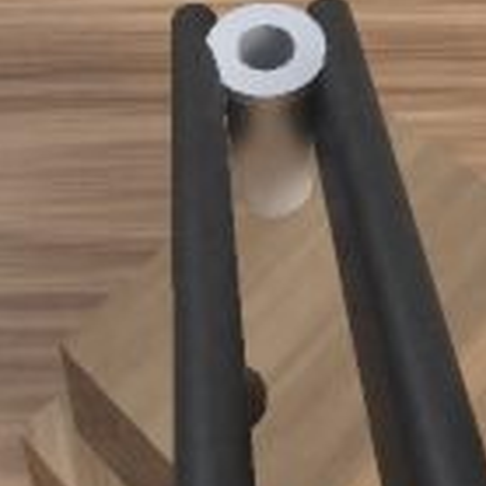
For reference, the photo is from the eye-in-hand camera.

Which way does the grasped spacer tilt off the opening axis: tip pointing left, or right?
right
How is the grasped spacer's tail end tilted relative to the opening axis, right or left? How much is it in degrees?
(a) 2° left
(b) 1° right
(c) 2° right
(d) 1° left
a
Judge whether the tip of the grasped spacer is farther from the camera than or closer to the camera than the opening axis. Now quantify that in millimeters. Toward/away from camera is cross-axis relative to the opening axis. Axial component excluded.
4.3 mm farther
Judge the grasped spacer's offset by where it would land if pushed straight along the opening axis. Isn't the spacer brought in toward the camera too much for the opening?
No
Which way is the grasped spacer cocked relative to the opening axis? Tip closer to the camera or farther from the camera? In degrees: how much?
0°
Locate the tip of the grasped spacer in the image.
(272, 180)
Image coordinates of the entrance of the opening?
(232, 397)
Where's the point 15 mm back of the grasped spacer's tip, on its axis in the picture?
(268, 98)
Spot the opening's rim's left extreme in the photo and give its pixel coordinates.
(196, 398)
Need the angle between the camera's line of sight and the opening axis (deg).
27
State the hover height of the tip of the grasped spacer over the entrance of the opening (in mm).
42.3
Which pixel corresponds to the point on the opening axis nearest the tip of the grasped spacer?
(225, 212)
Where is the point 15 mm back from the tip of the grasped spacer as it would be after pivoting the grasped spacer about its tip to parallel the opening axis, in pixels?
(272, 97)
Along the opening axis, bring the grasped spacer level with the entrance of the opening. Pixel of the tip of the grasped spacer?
(271, 366)
